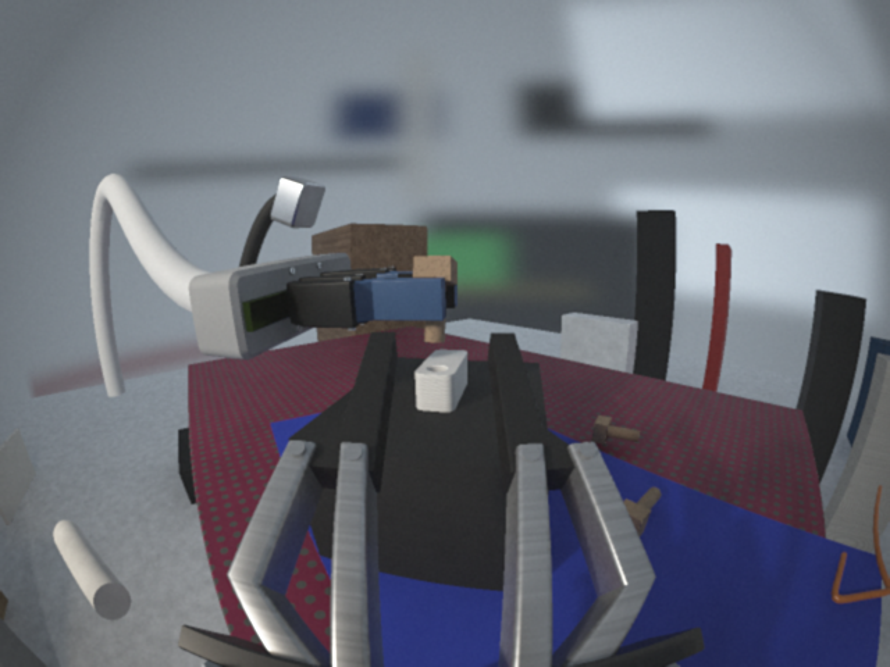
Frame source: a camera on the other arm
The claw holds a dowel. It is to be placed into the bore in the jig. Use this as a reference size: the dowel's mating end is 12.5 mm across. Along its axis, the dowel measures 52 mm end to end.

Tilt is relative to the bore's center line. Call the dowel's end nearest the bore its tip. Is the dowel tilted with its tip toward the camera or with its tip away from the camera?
It's tilted 9° with its tip toward the camera.

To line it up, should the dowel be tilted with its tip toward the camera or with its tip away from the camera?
Tilt it 9° with its tip away from the camera.

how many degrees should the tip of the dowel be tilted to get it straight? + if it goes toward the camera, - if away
-9°

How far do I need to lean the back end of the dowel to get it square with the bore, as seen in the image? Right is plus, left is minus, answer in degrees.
-2°

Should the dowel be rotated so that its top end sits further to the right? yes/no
no
